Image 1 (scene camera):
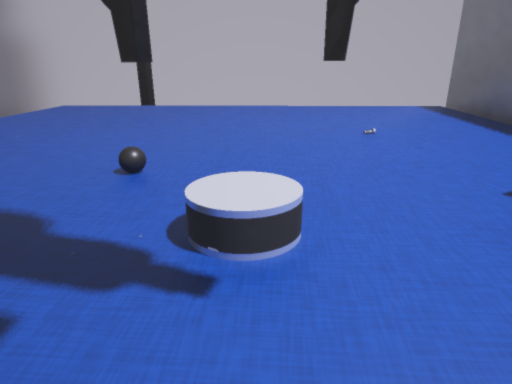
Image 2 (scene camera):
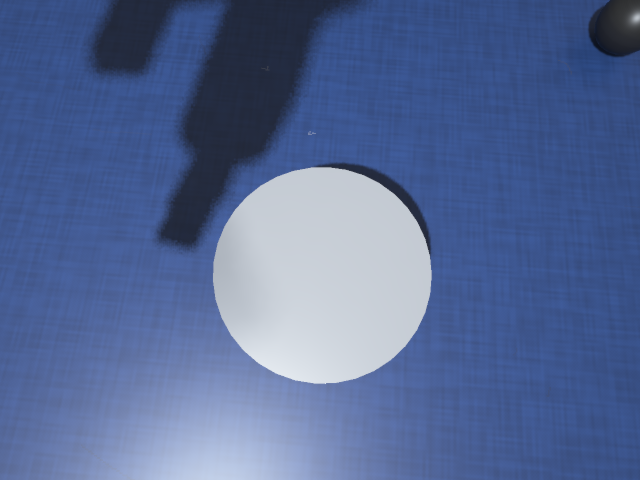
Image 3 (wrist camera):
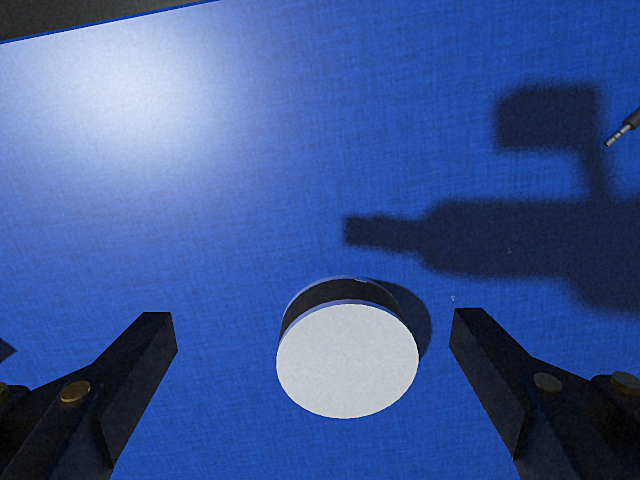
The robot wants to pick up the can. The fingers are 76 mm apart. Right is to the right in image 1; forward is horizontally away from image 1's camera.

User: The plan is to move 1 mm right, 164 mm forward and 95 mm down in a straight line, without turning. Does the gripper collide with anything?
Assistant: No.
